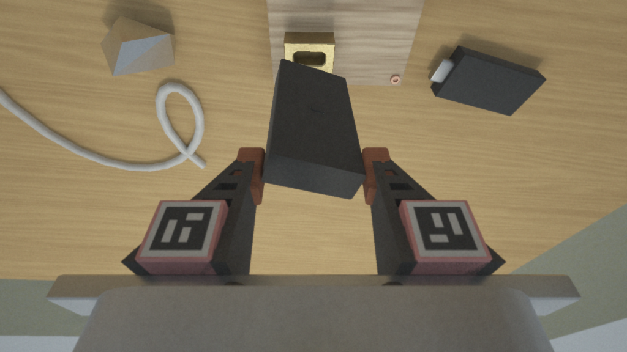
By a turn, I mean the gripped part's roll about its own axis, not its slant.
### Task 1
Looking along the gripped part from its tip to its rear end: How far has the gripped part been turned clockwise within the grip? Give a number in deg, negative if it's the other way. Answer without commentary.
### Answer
-18

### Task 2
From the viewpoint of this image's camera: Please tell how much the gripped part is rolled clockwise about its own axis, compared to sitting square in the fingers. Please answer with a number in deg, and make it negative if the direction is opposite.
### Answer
18
